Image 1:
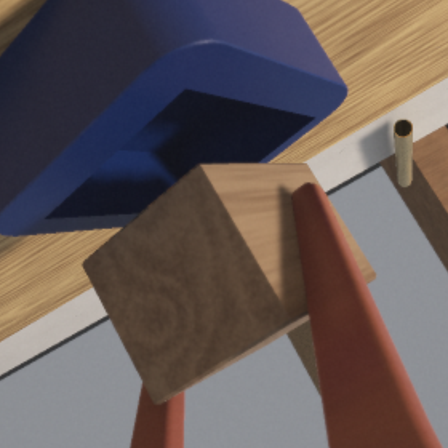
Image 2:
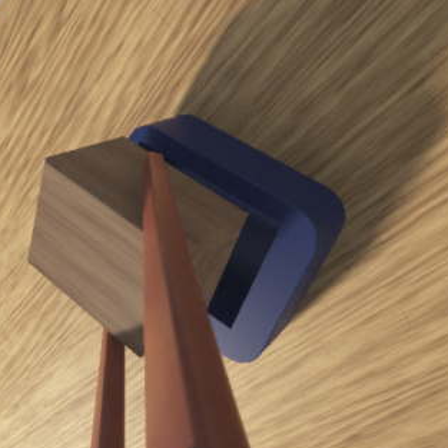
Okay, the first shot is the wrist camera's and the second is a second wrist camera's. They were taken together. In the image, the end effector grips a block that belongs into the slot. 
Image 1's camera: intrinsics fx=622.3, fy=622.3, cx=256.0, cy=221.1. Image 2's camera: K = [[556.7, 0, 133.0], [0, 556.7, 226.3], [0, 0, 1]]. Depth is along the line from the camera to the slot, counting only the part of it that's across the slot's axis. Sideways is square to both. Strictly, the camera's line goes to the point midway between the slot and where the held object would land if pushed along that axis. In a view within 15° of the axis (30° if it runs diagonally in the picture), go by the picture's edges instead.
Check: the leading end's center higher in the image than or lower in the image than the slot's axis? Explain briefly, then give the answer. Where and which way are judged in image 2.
Leading end at (166, 222), slot at (185, 235)
Gap along the axis ≈ 8.3 mm
Pushed straight in, it lands at (180, 214)
Its miss has a component of 20.6 px toward the top of the picture
Scale that way ≈ 2.99 px/mm
Offset = 20.6 / 2.99 = 6.9 mm
Final answer: higher
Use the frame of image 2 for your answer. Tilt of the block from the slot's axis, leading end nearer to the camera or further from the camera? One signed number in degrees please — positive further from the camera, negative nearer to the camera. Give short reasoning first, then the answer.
Leading end at (166, 222)
30 mm back along its center line: (102, 252)
If it were straight, that would be at (106, 254)
The difference has a component of 2.3 px further from the camera
At about 2.41 px/mm, that's 2.3 / 2.41 = 1.0 mm
Its back end leans asin(1.0 / 30) = 2° that way, so its leading end points nearer to the camera
Final answer: -2
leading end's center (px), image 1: (202, 207)
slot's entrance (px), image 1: (193, 163)
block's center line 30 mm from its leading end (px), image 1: (266, 317)
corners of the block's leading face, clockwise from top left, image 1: (84, 259), (198, 163), (302, 162), (205, 236)
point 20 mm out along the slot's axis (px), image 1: (233, 238)
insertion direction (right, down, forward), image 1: [-0.47, -0.85, 0.23]
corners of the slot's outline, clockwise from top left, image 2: (139, 141), (281, 224), (230, 329), (110, 244)
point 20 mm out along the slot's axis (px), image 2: (150, 256)
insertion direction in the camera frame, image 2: [0.61, -0.31, 0.73]
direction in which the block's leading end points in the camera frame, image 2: [0.64, -0.30, 0.71]
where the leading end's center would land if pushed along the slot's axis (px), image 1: (186, 178)
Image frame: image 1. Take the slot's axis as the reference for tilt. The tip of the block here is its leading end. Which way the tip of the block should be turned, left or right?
It should be turned to the right.
